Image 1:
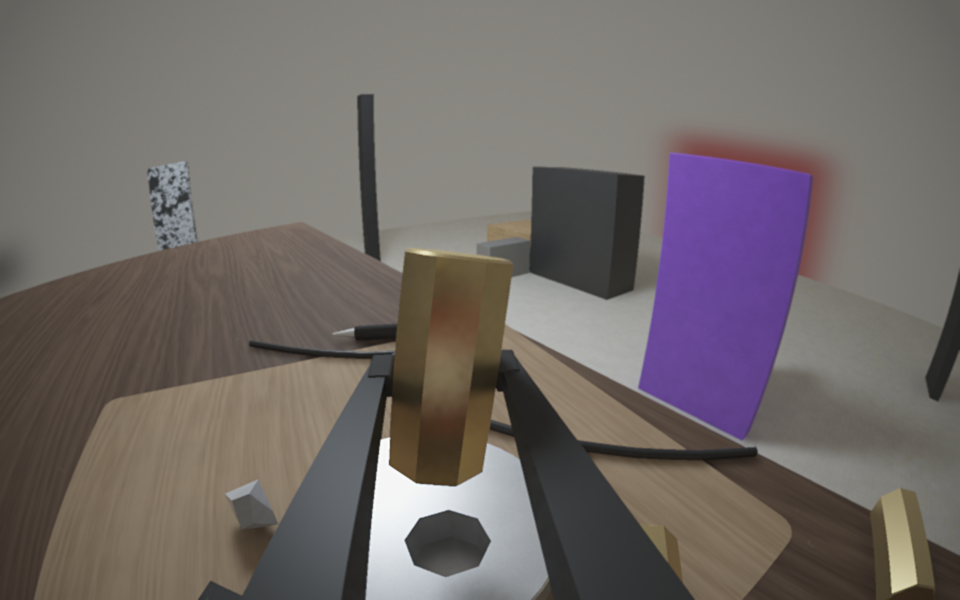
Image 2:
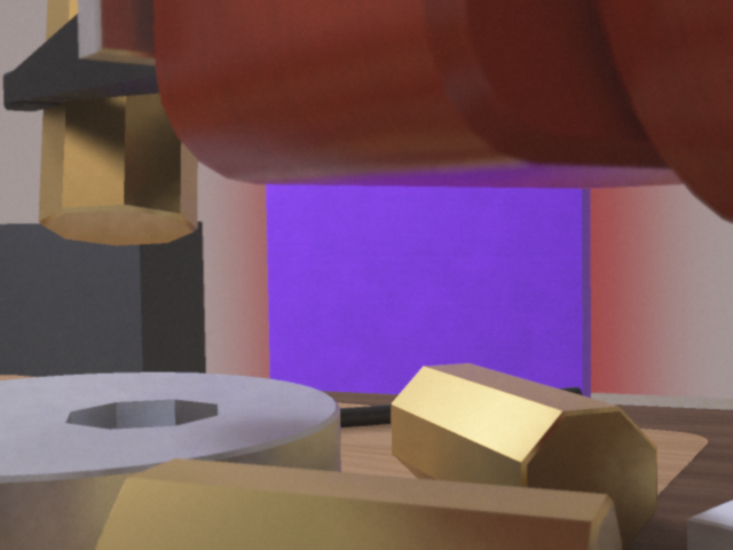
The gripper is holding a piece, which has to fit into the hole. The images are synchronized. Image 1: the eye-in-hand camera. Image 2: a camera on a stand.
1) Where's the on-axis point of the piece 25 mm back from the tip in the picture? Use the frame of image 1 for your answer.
(441, 398)
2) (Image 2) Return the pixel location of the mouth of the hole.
(144, 413)
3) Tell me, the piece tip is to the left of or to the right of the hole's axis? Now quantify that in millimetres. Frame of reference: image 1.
1.8 mm left
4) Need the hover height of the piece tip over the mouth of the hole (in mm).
41.9
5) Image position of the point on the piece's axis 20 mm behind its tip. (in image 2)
(121, 145)
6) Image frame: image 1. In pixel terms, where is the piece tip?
(435, 461)
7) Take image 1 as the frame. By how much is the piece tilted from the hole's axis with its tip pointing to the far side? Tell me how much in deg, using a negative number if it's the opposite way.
-11.6
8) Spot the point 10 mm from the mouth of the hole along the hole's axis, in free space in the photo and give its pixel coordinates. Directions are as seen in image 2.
(143, 369)
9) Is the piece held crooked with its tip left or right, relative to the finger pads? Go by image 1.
left
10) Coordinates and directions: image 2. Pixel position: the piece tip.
(119, 228)
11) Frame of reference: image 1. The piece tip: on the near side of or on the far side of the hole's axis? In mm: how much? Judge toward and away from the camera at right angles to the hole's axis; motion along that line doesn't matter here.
6.1 mm to the far side
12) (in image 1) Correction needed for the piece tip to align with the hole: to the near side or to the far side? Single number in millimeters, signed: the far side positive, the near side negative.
-6.1
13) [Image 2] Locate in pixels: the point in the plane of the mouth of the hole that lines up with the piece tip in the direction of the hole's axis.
(124, 410)
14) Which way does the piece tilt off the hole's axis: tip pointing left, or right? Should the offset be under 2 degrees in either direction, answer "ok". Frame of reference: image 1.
left
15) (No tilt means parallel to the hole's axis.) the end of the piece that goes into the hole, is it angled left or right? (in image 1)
left
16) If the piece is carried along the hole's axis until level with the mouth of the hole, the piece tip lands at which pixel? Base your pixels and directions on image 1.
(441, 530)
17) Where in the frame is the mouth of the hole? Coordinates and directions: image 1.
(447, 541)
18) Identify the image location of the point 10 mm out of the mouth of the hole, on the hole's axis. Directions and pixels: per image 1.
(445, 527)
